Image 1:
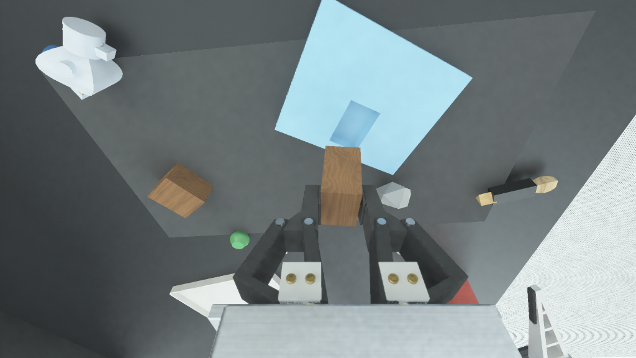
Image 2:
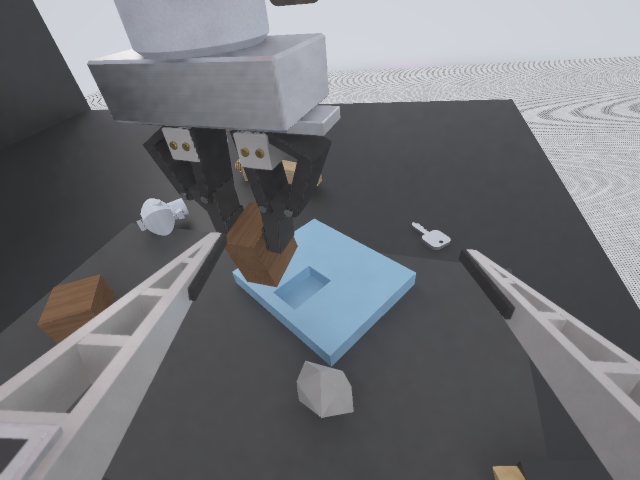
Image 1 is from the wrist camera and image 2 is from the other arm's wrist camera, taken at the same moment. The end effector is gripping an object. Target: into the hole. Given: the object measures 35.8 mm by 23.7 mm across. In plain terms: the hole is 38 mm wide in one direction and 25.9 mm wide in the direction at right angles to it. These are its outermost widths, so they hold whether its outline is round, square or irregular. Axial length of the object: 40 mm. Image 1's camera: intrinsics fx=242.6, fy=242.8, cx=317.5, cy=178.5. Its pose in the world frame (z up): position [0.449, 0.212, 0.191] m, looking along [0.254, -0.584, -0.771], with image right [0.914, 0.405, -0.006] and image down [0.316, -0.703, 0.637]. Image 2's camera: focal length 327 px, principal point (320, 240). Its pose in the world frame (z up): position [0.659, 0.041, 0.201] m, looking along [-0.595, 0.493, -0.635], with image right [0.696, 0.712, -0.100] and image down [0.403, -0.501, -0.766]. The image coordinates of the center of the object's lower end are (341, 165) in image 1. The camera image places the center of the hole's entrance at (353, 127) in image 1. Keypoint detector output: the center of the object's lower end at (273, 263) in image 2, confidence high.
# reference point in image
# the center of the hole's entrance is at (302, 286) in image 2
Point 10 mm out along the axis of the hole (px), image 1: (355, 133)
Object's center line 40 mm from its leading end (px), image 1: (339, 210)
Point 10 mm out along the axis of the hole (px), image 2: (300, 277)
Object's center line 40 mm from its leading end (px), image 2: (251, 223)
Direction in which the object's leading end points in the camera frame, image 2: [0.23, 0.67, 0.71]
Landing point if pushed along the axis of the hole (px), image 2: (281, 295)
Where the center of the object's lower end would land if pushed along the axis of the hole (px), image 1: (338, 141)
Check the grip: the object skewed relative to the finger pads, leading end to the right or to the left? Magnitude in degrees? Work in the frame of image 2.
Right, 5.1 deg
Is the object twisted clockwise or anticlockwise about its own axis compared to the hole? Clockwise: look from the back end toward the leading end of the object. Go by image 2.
Anticlockwise
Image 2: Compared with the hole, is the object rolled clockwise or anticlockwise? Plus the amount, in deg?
Anticlockwise, 23.9 deg
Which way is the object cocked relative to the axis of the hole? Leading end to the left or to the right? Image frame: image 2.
Right
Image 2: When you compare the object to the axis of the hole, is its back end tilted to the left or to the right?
Left
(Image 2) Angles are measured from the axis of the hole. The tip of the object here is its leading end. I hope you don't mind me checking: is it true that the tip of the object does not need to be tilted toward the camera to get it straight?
No
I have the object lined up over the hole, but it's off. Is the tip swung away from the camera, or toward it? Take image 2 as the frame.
Away from the camera.
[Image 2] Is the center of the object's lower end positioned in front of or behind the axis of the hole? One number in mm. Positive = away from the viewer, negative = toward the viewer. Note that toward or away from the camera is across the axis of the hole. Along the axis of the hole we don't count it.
-3.9
